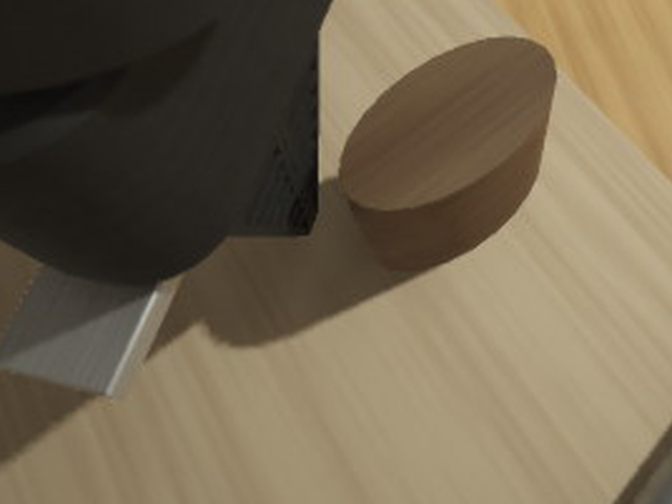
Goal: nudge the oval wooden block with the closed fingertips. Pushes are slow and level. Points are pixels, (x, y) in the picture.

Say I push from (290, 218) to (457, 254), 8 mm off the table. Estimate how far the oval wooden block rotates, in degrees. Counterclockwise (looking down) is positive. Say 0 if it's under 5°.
40

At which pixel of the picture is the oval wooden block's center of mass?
(454, 159)

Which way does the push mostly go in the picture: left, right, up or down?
right
